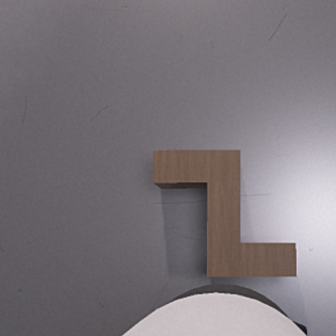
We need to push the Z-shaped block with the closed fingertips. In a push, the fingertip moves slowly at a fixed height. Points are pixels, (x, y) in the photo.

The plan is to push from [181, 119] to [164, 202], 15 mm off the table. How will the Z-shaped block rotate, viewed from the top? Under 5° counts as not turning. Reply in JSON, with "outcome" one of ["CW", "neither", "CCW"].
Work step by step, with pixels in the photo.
In the photo, it goes mostly down.
The center of mass is at [224, 213].
The push's line passes left of the center of mass.
Pushing down, left of the center of mass, turns it counterclockwise.
Answer: {"outcome": "CCW"}
